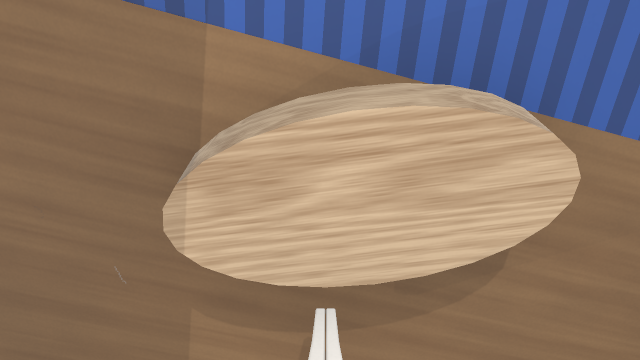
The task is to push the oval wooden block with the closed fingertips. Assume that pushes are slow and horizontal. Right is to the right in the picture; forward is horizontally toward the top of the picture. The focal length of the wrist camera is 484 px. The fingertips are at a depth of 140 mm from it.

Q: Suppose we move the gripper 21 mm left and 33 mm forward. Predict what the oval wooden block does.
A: It slides, and turns clockwise by about 25° (seen from above).
